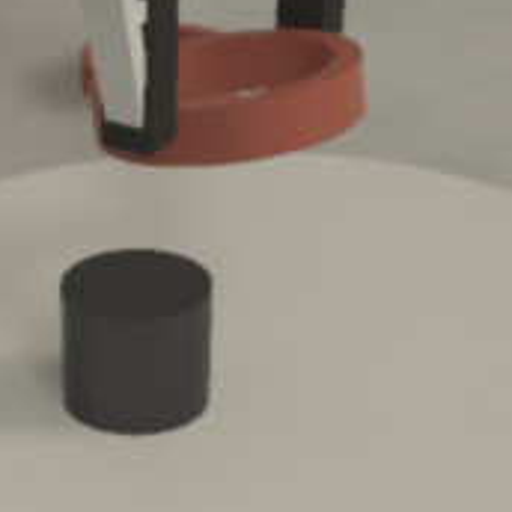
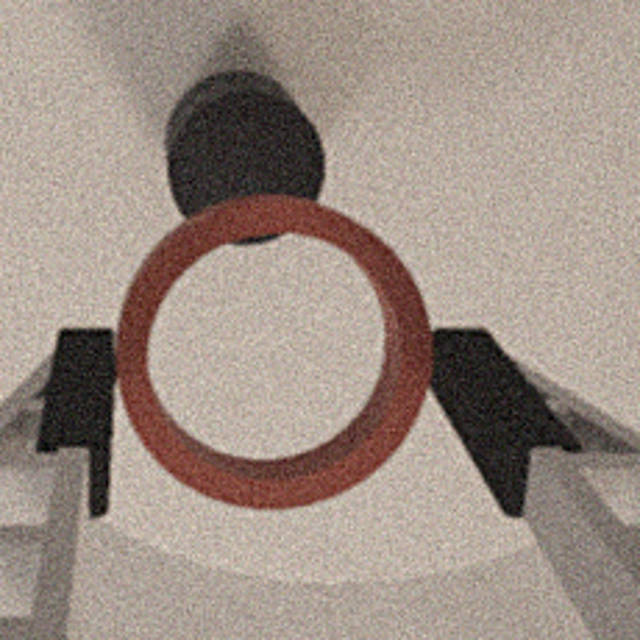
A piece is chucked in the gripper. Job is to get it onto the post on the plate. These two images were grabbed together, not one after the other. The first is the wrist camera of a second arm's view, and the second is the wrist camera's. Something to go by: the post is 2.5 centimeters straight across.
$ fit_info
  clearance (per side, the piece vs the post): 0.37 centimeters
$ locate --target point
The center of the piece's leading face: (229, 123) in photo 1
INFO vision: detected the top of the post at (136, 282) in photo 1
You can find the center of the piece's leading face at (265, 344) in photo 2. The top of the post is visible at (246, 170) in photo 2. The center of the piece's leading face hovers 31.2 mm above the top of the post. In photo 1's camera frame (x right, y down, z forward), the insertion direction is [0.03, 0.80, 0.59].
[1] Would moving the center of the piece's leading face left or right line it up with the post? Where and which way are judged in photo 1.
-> left

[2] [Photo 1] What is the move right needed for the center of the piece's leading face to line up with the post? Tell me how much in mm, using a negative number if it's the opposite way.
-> -14

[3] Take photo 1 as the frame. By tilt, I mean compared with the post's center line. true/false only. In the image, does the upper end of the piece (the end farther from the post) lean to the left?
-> true

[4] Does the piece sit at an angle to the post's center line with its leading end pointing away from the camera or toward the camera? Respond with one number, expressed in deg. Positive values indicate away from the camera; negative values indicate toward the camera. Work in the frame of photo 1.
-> -6.5

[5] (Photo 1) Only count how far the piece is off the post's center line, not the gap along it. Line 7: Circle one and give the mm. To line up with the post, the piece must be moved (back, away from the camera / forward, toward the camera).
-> Back, away from the camera, 8 mm

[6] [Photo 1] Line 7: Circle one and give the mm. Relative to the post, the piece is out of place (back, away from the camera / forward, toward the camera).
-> Forward, toward the camera, 8 mm
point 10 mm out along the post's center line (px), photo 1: (136, 227)
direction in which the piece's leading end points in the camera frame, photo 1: [0.15, 0.86, 0.48]
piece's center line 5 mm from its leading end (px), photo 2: (271, 353)
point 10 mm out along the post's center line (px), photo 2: (252, 186)
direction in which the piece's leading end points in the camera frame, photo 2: [-0.03, -0.17, 0.99]
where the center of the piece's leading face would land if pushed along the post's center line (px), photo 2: (244, 268)
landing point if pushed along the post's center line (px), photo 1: (223, 308)

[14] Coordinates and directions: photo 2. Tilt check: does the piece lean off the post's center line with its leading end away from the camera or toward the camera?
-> away

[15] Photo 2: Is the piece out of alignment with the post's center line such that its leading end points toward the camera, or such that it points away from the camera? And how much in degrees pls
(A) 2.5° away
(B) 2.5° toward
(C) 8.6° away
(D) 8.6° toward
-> C
